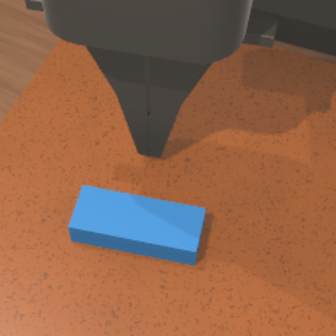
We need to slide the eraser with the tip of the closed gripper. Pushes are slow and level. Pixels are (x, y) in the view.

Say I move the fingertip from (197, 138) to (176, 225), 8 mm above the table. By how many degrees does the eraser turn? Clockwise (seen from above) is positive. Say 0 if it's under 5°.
18
